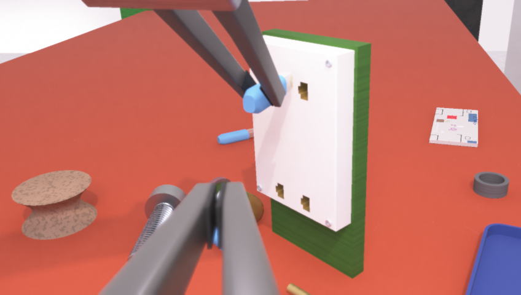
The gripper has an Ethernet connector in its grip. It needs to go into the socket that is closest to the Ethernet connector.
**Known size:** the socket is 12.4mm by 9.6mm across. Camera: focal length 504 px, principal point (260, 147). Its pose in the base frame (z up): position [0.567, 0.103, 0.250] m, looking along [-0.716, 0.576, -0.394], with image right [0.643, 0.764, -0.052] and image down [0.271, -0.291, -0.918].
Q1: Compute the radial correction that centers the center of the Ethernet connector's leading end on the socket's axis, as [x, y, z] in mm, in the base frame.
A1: [9.0, 0.0, -7.5]
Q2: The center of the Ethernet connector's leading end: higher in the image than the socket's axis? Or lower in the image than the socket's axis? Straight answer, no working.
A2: Higher
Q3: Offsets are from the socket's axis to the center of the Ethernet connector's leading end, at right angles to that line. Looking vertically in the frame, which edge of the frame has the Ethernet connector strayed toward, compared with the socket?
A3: The top edge
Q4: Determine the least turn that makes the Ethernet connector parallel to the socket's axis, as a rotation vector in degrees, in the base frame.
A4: [0, 0, -22]
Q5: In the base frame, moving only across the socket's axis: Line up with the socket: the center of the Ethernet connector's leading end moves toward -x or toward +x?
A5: +x
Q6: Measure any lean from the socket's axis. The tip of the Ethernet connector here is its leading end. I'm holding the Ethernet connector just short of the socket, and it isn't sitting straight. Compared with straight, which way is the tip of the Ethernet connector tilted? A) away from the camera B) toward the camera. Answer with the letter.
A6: A
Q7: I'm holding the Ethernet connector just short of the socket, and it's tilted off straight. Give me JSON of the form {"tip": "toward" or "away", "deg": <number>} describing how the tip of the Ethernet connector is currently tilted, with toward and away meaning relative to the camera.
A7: {"tip": "away", "deg": 20}
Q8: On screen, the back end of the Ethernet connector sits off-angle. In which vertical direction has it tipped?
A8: Down
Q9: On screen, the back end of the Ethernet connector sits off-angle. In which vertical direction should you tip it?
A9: Up
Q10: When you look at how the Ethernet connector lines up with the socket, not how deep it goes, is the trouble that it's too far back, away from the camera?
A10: Yes
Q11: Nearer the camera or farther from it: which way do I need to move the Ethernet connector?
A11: Nearer the camera.
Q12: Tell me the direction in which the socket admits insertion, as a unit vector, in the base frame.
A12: [0.00, 1.00, 0.00]
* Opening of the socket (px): (304, 91)
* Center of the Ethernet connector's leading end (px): (288, 80)
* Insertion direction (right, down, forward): [0.76, -0.29, 0.58]
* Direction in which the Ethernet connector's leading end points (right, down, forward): [0.47, -0.37, 0.80]
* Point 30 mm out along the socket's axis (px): (271, 101)
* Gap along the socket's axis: 5.7 mm
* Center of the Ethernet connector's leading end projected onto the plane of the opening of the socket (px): (294, 78)
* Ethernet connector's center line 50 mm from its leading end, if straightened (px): (229, 97)
